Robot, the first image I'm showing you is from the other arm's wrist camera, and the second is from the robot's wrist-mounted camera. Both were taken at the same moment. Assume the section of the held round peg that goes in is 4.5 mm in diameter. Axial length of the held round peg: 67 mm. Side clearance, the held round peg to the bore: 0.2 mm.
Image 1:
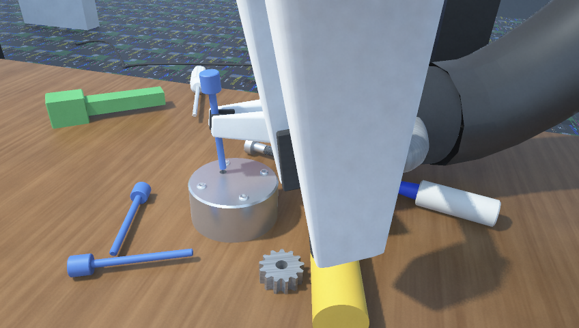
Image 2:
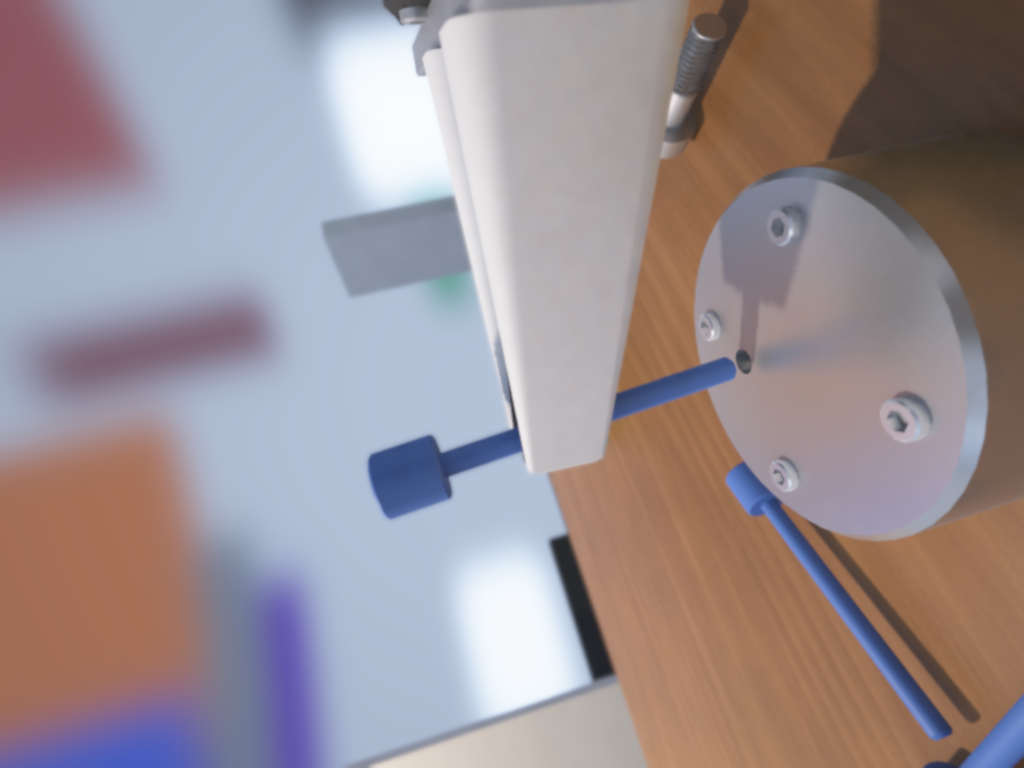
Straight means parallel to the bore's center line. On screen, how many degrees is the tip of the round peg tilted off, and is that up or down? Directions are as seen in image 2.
4°, up
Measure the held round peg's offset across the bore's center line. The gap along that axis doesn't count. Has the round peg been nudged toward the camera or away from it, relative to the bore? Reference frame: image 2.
Toward it
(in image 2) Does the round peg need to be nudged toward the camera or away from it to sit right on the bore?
Away from it
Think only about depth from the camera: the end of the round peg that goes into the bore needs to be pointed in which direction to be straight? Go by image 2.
Away from the camera
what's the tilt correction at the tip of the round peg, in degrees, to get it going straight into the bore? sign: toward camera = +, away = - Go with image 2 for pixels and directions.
-3°
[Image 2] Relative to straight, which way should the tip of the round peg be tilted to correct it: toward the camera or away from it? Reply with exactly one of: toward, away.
away
